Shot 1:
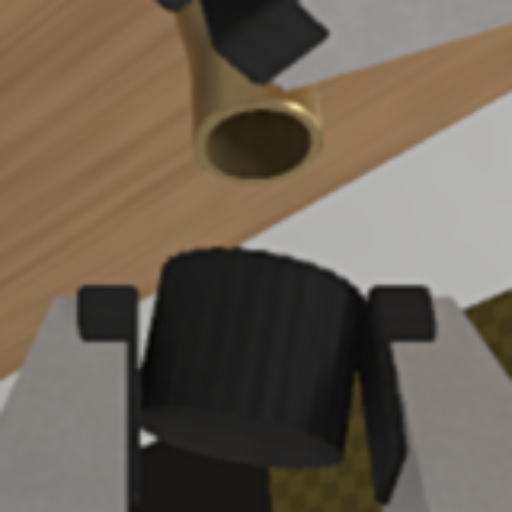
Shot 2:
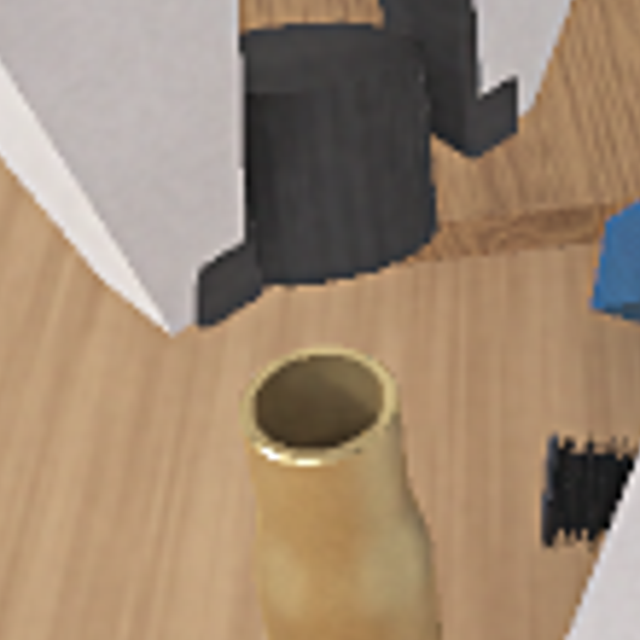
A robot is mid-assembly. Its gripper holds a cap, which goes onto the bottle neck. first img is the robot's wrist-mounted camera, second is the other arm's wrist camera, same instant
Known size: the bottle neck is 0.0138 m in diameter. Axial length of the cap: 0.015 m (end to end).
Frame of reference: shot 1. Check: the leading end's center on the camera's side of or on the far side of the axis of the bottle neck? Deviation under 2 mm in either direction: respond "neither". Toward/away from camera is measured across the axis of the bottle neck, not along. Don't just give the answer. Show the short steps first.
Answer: Shot 1: leading end at (262, 287), bottle neck at (258, 145)
Shot 2: leading end at (314, 237), bottle neck at (319, 401)
Let g be the gap along the axis, d the offset away from shot 1's camera, and s the offset to the right in shot 1
s ≈ -0.8 mm
In shot 1 it looks 13.4 mm out along the axis: 0.75 g + 0.66 d = 13.4
In shot 2 it looks 1.6 mm across the axis (right is positive): -0.66 d - 0.75 s = 1.6
Solving: g = 19.2 mm, d = -1.5 mm
So: neither
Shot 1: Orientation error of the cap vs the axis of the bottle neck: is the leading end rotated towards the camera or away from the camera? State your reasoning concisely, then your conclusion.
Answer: If it were straight, the cap would be seen about 55° from end-on
It's seen about 70° from end-on
Its rear end leans 70 - 55 = 15° away from the camera, so its leading end points towards the camera
So: towards
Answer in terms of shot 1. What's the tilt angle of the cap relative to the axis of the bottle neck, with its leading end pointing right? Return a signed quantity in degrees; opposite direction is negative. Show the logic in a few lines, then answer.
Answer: Leading end at (262, 287)
10 mm back along its center line: (244, 389)
If it were straight, that would be at (269, 379)
The difference has a component of 26.6 px left
At about 11.1 px/mm, that's 26.6 / 11.1 = 2.4 mm
Its rear end leans asin(2.4 / 10) = 14° that way, so its leading end points right
So: 14
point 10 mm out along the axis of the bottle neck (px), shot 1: (264, 220)
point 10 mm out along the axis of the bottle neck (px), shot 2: (305, 318)
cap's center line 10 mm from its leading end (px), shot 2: (298, 115)
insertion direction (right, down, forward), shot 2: [-0.02, 0.75, 0.66]
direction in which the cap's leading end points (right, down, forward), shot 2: [0.05, 0.93, 0.38]
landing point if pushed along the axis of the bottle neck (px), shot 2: (339, 403)
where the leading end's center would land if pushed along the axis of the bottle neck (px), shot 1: (249, 136)
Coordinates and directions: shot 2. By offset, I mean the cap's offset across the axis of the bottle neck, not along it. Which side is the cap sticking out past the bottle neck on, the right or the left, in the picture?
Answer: right
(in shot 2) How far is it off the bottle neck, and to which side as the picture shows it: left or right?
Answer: 1.6 mm to the right
